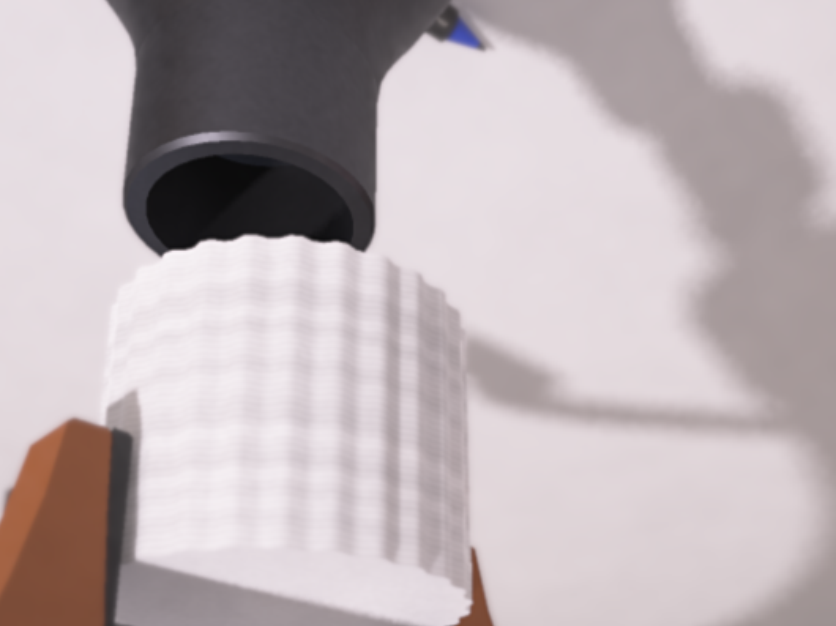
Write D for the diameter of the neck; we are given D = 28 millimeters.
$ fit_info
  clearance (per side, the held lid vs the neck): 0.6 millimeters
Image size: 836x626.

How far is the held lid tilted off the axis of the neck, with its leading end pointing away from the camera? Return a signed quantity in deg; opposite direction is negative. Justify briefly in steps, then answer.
If it were straight, the held lid would be seen about 60° from end-on
It's seen about 60° from end-on
Its rear end leans 60 - 60 = 0°
Final answer: 0
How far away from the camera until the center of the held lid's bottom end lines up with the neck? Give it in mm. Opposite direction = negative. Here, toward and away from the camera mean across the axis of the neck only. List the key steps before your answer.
Leading end at [292, 340], neck at [251, 223]
Gap along the axis ≈ 18.4 mm
Pushed straight on, it lands at [298, 188]
Its miss has a component of 40.1 px towards the camera
Scale that way ≈ 5.74 px/mm
Offset = 40.1 / 5.74 = 7.0 mm
Final answer: 7.0
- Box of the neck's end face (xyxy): [127, 140, 370, 290]
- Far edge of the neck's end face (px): [250, 289]
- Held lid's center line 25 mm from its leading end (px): [282, 578]
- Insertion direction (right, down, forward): [-0.01, -0.95, 0.32]
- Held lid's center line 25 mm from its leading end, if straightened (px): [282, 578]
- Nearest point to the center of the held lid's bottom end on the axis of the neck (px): [242, 370]
